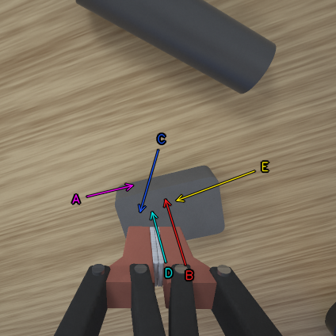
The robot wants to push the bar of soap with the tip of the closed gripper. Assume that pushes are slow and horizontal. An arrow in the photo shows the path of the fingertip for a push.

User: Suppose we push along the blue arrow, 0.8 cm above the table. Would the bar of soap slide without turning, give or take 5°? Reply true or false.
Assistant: false
